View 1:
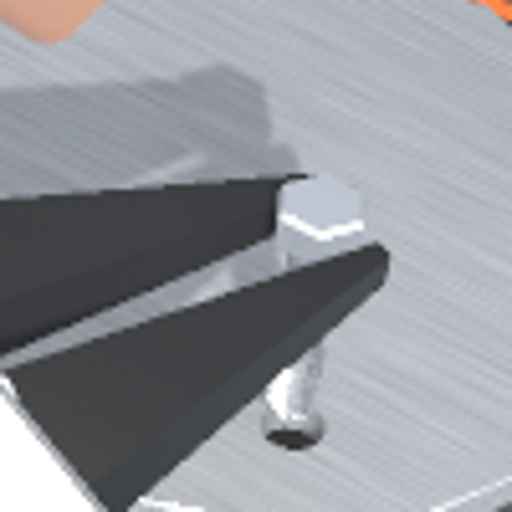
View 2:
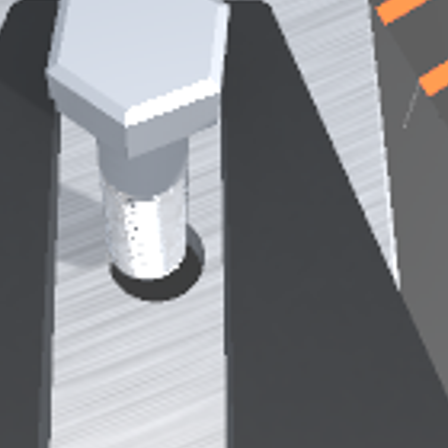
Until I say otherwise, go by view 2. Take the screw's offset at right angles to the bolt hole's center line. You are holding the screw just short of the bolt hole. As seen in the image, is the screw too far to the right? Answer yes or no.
No

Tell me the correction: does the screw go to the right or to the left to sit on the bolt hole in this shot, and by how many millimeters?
To the right, 0.7 millimeters

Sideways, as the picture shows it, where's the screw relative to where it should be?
Too far left
